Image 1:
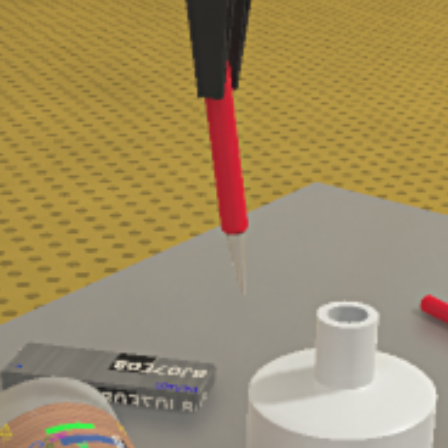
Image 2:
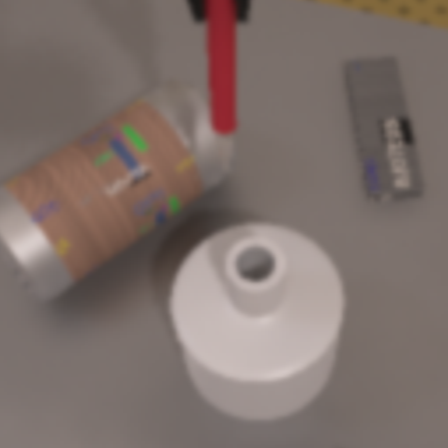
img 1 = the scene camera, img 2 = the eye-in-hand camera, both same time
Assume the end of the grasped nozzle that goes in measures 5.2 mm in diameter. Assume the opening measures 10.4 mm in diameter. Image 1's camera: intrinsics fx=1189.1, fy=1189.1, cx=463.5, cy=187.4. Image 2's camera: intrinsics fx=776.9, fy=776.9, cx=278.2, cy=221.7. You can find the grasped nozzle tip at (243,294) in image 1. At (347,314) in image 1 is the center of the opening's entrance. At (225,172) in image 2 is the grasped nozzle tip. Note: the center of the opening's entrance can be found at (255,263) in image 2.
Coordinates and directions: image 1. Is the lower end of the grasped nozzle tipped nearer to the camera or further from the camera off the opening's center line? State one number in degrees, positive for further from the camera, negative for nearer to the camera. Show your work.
Lower end at (243,294)
30 mm back along its center line: (228,177)
If it were straight, that would be at (246,179)
The difference has a component of 3.1 px further from the camera
At about 1.38 px/mm, that's 3.1 / 1.38 = 2.2 mm
Its back end leans asin(2.2 / 30) = 4° that way, so its lower end points nearer to the camera
So: -4
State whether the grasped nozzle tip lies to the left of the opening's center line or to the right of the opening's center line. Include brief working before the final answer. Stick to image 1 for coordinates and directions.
Lower end at (243,294), opening at (347,314)
Gap along the axis ≈ 4.9 mm
Pushed straight in, it lands at (242,312)
Its miss has a component of 105.2 px to the left
Scale that way ≈ 4.04 px/mm
Offset = 105.2 / 4.04 = 26.0 mm
So: left
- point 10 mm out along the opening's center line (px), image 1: (350,277)
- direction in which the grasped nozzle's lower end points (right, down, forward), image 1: [0.07, 0.96, 0.27]
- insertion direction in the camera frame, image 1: [-0.09, 0.94, 0.32]
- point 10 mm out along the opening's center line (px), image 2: (254,245)
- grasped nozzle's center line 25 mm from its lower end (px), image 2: (223,102)
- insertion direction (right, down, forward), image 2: [0.00, 0.50, 0.87]
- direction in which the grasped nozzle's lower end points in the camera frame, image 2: [-0.03, 0.63, 0.78]
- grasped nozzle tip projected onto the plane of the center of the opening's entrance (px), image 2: (226,182)
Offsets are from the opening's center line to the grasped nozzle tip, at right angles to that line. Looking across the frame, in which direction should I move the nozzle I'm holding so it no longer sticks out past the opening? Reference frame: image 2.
To the right.
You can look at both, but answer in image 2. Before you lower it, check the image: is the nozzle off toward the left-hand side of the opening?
Yes
